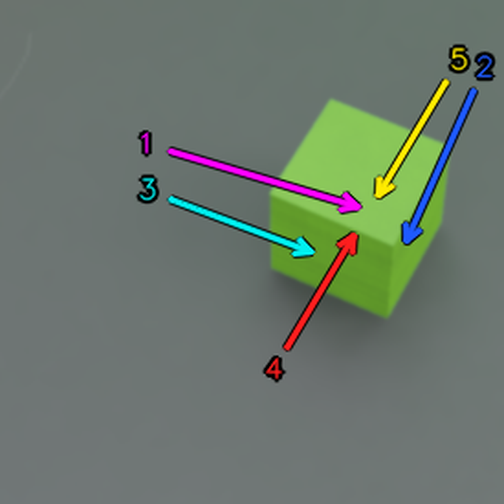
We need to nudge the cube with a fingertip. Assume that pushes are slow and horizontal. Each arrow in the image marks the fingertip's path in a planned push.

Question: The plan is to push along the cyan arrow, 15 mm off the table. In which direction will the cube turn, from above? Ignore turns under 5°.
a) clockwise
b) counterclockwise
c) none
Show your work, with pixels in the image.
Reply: The push goes from (171, 199) to (310, 251).
In the image, it goes mostly right.
The center of mass is at (359, 208).
The push's line passes below the center of mass.
Pushing right, below the center of mass, turns it counterclockwise.
Answer: b
